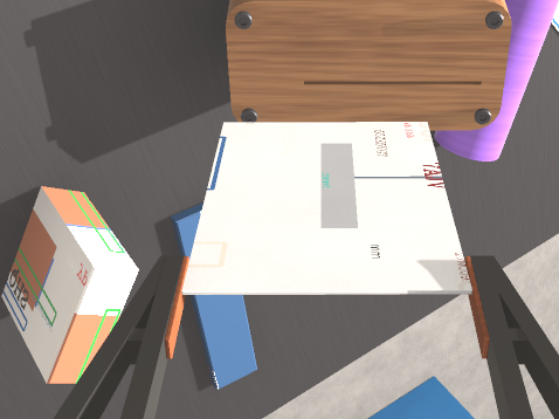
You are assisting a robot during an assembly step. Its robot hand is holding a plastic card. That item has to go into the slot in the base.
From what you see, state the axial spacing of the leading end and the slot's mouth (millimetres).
41

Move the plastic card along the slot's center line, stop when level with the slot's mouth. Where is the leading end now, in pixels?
(325, 51)

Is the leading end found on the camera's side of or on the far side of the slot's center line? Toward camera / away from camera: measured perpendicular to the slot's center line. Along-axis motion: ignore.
camera's side

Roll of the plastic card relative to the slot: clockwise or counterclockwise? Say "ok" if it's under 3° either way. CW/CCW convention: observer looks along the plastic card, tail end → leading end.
ok

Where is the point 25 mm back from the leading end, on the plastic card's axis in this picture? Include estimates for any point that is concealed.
(325, 161)

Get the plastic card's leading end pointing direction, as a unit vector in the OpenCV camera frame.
[-0.01, -0.49, 0.87]

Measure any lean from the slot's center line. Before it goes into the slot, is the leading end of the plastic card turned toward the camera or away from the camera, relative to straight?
away

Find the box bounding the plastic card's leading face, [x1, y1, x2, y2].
[228, 121, 422, 125]

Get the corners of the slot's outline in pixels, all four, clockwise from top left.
(307, 81), (478, 81), (477, 84), (307, 84)

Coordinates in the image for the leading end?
(325, 123)

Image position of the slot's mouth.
(392, 83)
